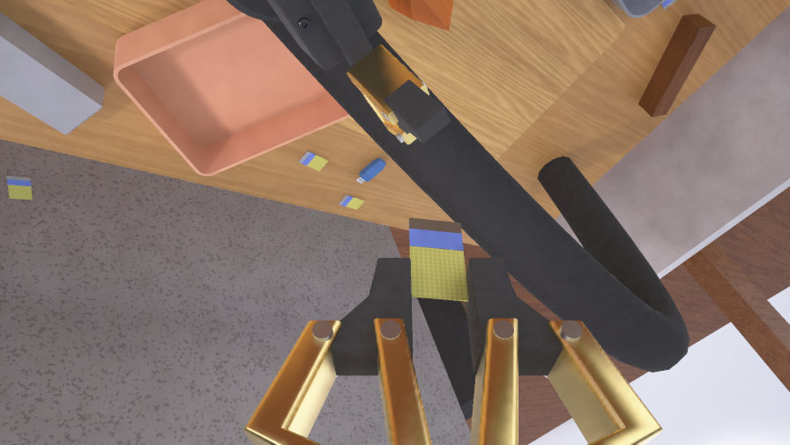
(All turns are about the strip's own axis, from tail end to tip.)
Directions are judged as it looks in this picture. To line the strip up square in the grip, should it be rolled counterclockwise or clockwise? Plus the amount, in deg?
Counterclockwise, 9°
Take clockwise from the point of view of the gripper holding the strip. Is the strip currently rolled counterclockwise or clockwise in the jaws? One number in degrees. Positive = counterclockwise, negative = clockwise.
-9
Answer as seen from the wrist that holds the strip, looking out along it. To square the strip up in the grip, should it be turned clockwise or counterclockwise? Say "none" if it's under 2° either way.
Counterclockwise
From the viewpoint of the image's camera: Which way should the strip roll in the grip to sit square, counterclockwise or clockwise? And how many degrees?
Counterclockwise, 9°
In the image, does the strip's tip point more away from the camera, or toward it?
Away
